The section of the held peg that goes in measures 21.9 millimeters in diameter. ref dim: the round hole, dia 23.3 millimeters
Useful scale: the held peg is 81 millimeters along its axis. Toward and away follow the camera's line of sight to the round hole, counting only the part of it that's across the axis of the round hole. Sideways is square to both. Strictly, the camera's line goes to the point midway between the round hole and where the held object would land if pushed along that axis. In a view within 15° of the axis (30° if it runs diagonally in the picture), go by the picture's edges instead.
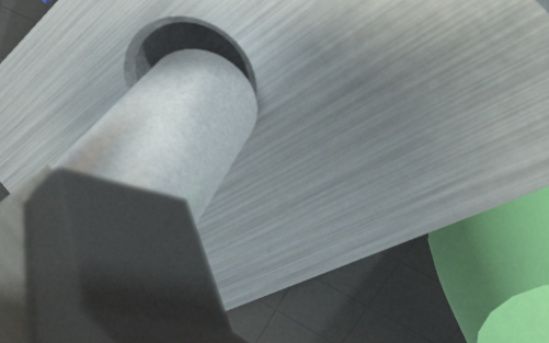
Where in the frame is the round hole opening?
(186, 80)
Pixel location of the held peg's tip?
(201, 98)
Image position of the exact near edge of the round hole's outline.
(219, 39)
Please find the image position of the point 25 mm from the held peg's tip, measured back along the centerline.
(150, 163)
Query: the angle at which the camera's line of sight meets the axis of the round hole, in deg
33
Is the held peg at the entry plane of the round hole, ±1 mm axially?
Yes
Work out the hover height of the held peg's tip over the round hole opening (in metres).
0.000
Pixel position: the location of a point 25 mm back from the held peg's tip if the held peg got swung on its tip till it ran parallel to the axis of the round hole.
(150, 163)
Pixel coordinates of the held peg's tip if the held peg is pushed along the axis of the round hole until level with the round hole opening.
(201, 98)
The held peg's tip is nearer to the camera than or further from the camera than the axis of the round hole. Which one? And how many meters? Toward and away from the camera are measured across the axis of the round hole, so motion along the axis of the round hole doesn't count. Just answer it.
0.001 m further
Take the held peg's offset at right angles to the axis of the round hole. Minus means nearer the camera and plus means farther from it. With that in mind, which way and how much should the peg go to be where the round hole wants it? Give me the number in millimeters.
-1 mm
